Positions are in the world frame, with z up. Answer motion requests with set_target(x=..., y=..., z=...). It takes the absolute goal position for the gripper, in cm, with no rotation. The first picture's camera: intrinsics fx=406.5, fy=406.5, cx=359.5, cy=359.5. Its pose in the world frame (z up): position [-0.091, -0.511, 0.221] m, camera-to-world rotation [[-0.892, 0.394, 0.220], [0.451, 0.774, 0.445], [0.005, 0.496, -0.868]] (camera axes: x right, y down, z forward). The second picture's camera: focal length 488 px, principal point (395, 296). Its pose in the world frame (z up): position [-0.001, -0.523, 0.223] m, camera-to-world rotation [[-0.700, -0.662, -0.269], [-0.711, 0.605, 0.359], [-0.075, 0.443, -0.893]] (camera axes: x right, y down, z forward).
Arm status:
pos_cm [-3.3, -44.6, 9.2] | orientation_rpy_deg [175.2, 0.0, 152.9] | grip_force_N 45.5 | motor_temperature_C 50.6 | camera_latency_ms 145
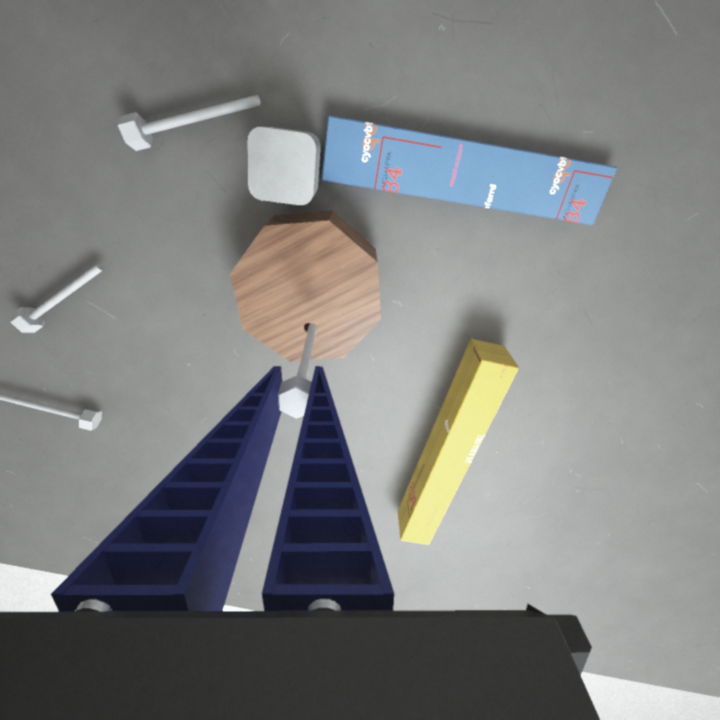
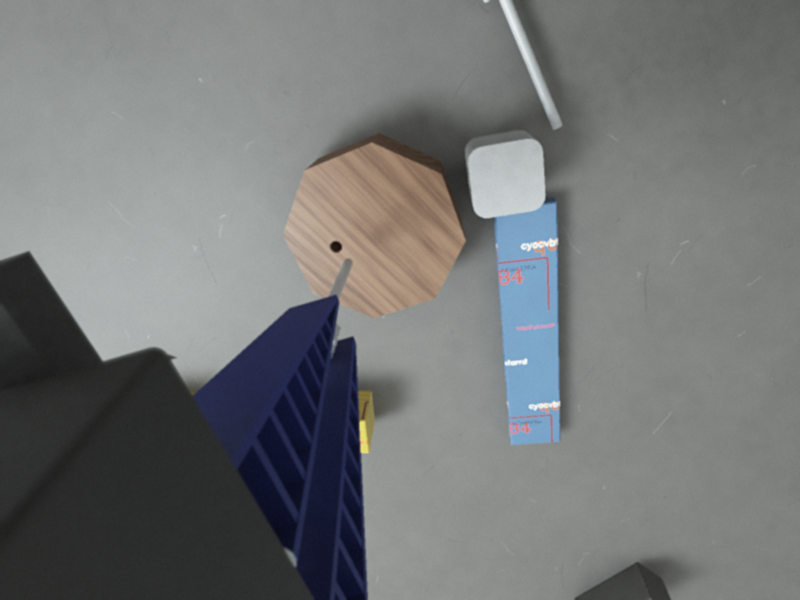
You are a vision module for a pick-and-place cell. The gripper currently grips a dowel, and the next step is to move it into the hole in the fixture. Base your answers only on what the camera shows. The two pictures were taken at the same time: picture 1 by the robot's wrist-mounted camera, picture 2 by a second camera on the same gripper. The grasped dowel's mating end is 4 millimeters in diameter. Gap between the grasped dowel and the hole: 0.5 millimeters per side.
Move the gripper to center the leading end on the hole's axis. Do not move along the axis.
set_target(x=-2.7, y=-44.2, z=9.2)
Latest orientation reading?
[175.2, 0.0, 152.9]
